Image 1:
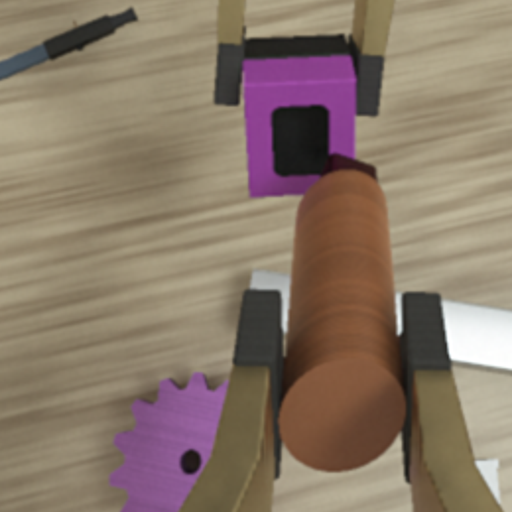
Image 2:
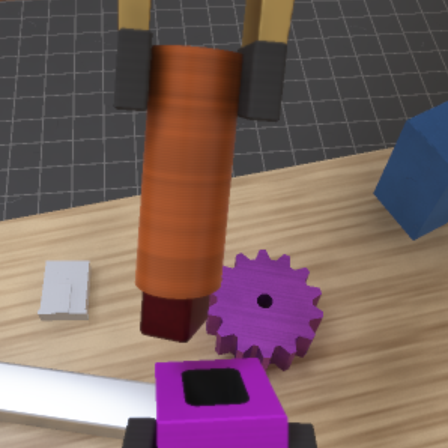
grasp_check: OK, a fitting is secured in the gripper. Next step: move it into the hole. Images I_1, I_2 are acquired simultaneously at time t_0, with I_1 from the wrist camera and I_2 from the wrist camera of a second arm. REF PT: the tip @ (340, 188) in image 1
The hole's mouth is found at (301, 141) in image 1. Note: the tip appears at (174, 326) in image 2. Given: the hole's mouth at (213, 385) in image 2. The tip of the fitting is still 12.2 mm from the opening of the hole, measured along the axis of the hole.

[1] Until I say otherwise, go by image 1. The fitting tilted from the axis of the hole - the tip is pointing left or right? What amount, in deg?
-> right, 5°
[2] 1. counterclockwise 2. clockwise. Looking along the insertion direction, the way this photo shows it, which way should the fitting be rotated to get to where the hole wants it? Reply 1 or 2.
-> 1
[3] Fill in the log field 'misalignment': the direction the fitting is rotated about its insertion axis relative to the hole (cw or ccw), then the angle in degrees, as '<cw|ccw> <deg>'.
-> cw 21
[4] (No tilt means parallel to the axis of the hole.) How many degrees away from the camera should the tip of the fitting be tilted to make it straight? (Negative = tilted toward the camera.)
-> -4°
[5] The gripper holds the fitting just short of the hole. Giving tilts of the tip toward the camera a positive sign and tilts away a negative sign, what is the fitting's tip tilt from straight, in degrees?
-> -4°
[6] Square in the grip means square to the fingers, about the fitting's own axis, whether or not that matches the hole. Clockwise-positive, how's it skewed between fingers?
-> +21°
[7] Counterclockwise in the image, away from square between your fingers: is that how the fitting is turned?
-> No
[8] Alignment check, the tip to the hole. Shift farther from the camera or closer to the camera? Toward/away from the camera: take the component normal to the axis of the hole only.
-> closer
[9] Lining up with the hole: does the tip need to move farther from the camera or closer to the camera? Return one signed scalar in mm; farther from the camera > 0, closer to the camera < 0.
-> -5.0
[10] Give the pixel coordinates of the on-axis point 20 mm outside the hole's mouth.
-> (306, 197)
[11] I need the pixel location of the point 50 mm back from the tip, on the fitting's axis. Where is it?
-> (341, 370)
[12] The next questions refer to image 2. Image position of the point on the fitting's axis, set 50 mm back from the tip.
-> (194, 94)
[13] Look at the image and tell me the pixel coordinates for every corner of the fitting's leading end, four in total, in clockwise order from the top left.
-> (139, 334), (164, 310), (207, 318), (186, 343)
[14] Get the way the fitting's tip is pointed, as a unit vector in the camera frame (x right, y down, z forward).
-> [-0.08, 0.98, 0.18]
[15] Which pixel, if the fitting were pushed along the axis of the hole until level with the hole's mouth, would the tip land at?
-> (176, 379)
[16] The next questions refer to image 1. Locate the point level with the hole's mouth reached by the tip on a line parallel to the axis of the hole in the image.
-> (335, 155)
